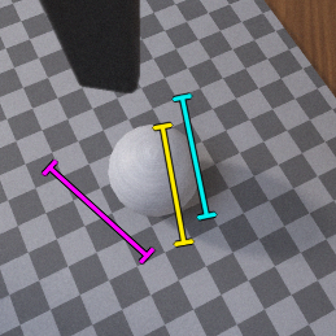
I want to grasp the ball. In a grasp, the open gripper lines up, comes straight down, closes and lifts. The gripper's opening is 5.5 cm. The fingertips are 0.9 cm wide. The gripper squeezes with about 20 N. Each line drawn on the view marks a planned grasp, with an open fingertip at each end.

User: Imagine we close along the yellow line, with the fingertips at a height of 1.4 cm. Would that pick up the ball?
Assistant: Yes.
